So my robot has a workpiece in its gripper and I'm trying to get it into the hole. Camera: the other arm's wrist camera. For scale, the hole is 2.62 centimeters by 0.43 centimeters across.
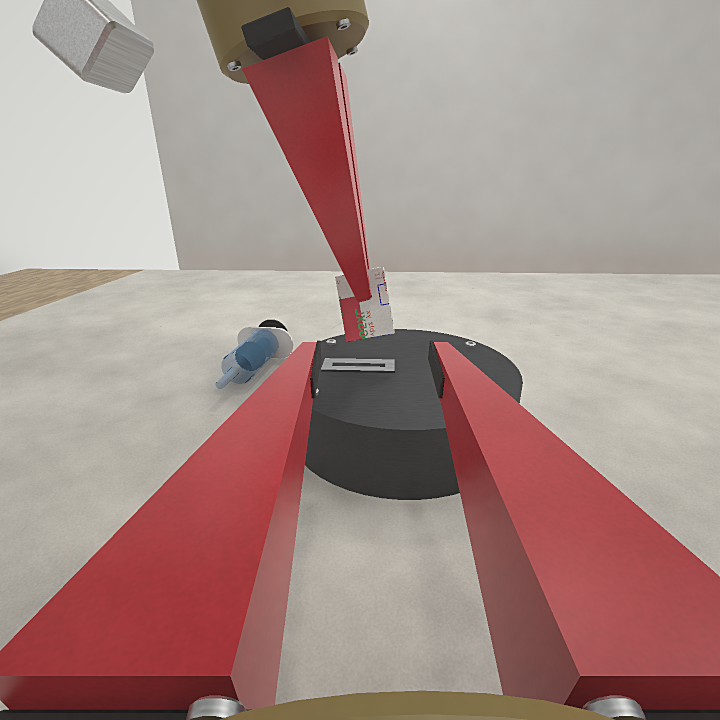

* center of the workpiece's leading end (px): (370, 337)
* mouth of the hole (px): (358, 364)
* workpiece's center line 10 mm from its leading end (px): (366, 317)
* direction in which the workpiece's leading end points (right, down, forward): [0.17, 0.98, 0.04]
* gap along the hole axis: 14.4 mm
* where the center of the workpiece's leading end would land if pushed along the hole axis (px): (370, 364)
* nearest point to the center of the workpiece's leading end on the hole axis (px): (358, 337)
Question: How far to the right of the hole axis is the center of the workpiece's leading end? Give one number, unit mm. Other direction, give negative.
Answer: 5.9
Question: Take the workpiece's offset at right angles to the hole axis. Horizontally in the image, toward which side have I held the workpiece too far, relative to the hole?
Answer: The right.
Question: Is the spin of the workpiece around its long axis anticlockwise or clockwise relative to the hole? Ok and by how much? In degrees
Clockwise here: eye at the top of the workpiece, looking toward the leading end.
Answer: 8° clockwise
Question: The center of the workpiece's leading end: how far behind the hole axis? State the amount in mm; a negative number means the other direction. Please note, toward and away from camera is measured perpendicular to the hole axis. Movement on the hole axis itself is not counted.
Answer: -0.9
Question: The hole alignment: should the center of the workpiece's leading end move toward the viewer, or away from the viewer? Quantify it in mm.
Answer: 0.9 mm away
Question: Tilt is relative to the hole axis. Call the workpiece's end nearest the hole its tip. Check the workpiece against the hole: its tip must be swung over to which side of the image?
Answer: Left
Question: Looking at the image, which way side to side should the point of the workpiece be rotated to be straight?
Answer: Left
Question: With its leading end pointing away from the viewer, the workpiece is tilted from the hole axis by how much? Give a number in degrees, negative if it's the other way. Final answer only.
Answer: -21
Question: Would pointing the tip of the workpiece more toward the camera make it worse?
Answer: Yes
